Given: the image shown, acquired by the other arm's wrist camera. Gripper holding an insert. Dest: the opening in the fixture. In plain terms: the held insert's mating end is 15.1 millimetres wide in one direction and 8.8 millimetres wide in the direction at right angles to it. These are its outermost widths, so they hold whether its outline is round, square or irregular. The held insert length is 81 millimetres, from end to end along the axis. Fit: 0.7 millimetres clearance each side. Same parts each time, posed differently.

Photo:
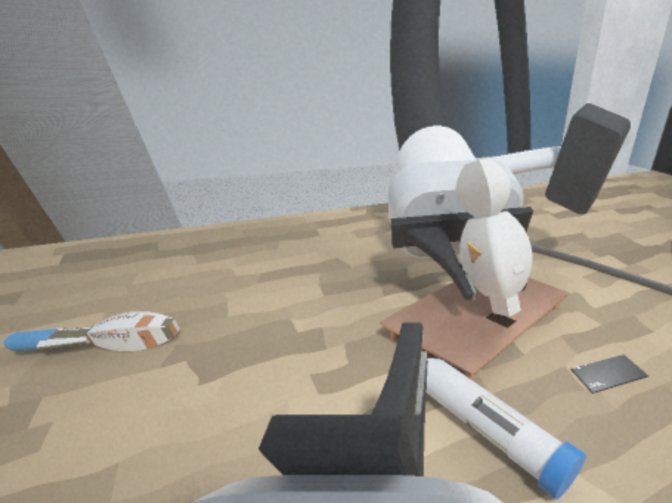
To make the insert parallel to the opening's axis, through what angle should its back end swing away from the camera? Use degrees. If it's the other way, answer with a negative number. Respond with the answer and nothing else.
-11
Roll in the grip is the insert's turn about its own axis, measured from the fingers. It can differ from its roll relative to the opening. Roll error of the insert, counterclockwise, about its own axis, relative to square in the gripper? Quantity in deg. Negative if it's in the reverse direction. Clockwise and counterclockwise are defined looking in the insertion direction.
15
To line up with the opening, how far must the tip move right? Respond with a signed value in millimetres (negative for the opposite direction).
-3
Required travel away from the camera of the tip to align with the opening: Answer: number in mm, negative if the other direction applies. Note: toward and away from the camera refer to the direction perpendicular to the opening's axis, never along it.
2
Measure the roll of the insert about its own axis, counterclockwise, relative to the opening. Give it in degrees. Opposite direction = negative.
-14
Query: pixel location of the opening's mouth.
x=501, y=319
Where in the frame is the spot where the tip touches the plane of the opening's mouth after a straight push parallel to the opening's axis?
x=505, y=321
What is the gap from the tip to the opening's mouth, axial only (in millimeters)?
7 mm

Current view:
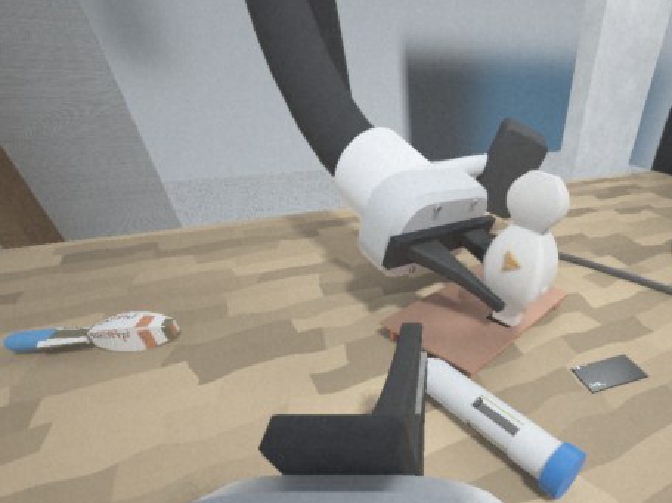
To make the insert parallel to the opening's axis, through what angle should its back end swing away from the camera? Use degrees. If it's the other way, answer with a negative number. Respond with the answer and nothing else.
-4
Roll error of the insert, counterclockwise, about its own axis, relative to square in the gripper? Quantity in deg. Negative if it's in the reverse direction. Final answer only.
0
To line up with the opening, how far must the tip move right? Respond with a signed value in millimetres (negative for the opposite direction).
-3
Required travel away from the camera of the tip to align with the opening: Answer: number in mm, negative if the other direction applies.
1
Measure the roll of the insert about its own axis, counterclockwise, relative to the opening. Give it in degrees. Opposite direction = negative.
3
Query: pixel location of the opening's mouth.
x=501, y=319
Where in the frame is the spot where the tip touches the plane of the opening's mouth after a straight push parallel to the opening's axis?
x=506, y=321
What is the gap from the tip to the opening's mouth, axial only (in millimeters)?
1 mm

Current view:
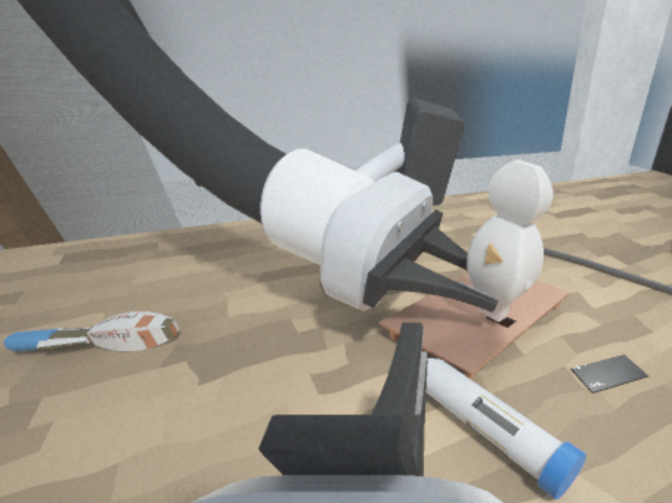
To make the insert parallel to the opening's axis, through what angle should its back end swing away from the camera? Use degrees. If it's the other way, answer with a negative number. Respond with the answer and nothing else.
-2
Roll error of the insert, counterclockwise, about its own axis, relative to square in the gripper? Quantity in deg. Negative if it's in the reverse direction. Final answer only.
-24
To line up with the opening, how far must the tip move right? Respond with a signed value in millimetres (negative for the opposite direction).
5
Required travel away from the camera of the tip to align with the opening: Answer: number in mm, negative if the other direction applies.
4
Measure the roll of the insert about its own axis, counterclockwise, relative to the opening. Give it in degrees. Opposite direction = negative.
0
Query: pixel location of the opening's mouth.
x=501, y=319
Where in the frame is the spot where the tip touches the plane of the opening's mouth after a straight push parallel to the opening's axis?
x=491, y=322
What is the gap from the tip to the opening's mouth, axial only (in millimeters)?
6 mm

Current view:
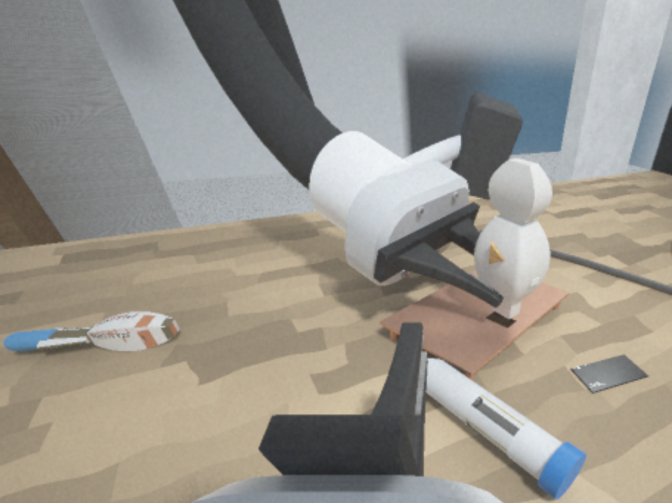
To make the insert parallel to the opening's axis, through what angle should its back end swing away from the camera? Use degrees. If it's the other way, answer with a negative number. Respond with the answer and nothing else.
1
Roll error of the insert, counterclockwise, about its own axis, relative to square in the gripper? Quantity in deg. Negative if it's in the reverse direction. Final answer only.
-15
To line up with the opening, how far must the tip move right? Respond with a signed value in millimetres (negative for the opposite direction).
-2
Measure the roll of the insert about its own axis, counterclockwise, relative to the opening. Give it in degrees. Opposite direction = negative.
-8
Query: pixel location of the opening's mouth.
x=501, y=319
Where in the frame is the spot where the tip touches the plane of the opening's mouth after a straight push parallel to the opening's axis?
x=503, y=319
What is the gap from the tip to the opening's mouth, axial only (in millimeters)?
6 mm

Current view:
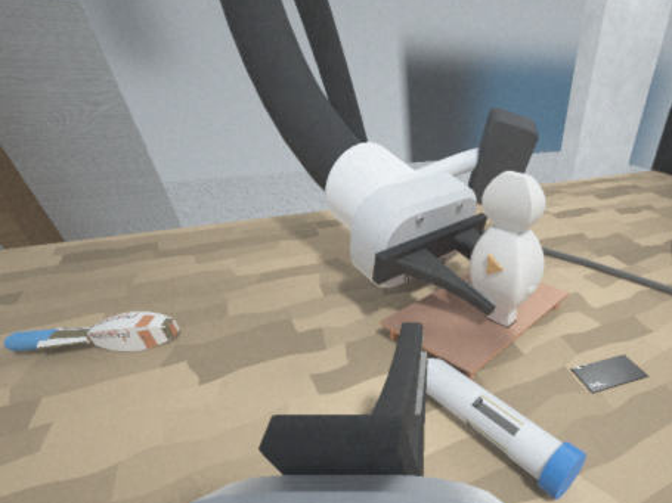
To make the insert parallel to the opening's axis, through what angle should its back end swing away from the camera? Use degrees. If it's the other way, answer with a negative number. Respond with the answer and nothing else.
0
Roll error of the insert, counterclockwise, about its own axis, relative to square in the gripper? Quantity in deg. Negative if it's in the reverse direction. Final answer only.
0
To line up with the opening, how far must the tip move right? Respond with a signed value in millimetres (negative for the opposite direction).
0
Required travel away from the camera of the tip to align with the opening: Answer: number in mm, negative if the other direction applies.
0
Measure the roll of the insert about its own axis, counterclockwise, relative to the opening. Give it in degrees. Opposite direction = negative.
0
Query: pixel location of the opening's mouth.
x=501, y=319
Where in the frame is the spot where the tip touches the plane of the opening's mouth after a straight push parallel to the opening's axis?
x=501, y=319
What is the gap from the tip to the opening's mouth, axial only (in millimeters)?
0 mm

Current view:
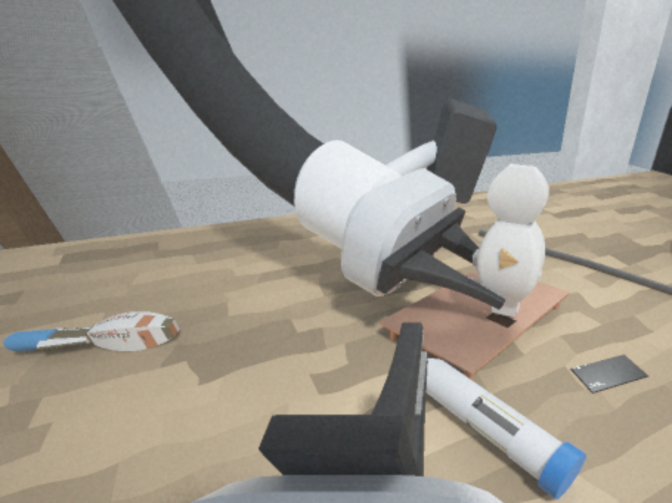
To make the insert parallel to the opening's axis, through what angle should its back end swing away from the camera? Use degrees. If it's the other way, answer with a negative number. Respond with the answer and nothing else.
0
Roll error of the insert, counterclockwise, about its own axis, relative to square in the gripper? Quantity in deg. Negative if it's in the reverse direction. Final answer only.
4
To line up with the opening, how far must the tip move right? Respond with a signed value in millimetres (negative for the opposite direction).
-2
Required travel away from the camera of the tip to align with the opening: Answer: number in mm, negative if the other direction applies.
-6
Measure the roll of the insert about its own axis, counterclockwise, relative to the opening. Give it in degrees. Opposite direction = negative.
21
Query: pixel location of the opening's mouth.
x=501, y=319
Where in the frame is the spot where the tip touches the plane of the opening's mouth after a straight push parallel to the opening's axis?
x=504, y=314
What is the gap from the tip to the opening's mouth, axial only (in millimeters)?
2 mm

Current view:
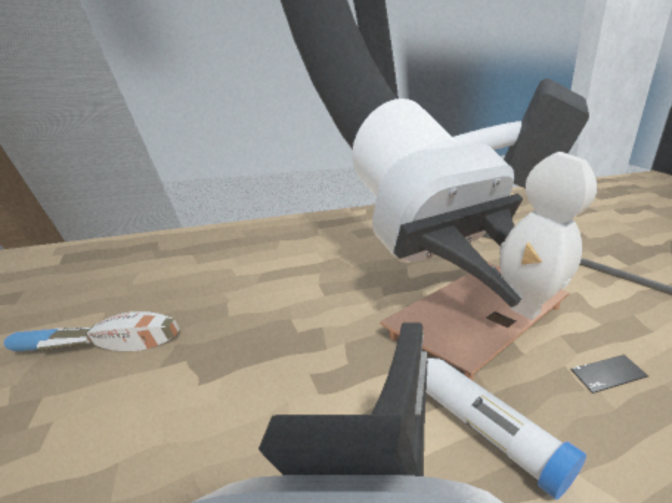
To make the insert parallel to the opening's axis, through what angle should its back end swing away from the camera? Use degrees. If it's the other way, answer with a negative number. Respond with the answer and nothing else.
3
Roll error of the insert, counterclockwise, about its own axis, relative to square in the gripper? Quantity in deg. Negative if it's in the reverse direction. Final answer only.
7
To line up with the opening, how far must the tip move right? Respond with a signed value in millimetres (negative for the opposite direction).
-13
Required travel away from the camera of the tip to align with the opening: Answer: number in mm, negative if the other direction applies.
7
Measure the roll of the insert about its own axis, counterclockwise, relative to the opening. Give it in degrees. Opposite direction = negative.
2
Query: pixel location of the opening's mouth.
x=501, y=319
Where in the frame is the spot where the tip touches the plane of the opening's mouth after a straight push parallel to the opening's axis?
x=522, y=328
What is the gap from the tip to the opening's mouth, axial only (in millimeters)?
12 mm

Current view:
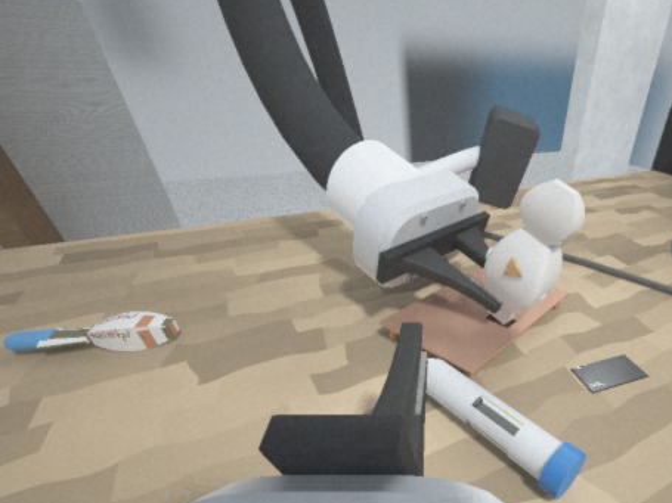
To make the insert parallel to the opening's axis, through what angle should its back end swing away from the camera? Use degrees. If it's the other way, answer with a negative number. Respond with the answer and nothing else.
7
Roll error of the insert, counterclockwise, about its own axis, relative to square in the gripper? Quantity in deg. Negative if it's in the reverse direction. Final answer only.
-1
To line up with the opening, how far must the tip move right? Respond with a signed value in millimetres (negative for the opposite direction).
2
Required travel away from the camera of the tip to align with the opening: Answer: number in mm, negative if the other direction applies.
-1
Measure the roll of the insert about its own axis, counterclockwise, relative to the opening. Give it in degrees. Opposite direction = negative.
0
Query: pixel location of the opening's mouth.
x=501, y=319
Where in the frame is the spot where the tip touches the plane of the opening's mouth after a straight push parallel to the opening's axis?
x=498, y=318
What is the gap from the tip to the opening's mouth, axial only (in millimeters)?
3 mm
